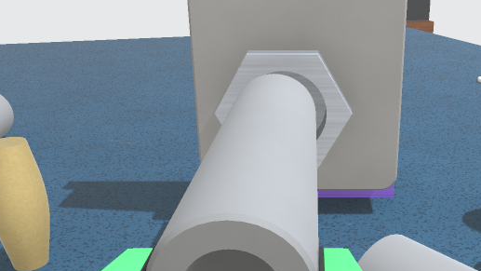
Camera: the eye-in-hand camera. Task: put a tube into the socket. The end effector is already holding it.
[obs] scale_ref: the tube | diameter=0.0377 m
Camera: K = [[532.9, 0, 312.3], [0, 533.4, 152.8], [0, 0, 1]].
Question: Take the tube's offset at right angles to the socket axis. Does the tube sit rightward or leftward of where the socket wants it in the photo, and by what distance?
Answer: Leftward, 3.8 mm
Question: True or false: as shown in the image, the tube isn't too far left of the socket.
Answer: False
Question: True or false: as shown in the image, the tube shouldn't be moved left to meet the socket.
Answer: True
